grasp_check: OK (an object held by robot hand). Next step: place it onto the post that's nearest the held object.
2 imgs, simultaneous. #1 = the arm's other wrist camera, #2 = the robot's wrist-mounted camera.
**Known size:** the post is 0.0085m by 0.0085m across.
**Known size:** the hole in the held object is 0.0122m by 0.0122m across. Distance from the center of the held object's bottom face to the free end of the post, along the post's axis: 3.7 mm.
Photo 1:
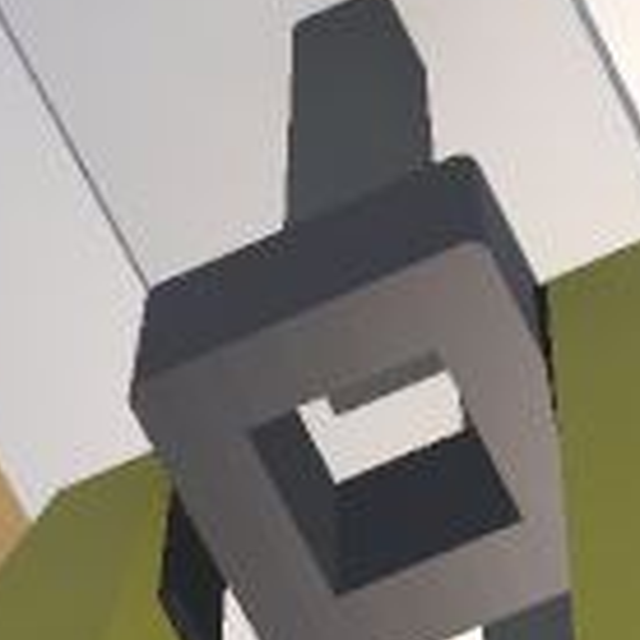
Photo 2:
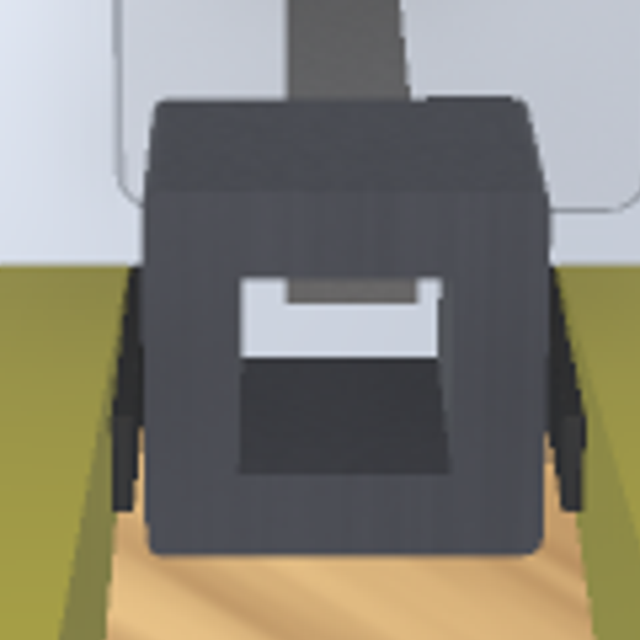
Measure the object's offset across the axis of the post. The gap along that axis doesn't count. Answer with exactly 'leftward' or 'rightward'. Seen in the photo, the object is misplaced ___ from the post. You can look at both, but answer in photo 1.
rightward
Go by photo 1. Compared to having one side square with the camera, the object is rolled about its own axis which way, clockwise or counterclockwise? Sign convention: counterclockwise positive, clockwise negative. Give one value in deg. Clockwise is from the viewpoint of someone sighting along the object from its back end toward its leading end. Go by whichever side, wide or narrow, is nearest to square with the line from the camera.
23.6
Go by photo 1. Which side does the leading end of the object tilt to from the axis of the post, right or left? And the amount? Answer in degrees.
Right, 0.2 degrees
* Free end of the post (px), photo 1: (367,338)
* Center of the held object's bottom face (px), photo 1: (381,368)
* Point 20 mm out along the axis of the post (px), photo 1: (372,518)
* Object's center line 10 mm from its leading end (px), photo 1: (384,456)
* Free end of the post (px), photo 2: (351,242)
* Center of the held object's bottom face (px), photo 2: (340,267)
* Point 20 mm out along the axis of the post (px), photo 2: (360,427)
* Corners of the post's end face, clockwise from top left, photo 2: (283,180), (419,180), (418,303), (284,303)
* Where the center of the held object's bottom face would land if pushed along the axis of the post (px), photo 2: (339,236)
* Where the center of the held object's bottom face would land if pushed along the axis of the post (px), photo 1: (380,338)
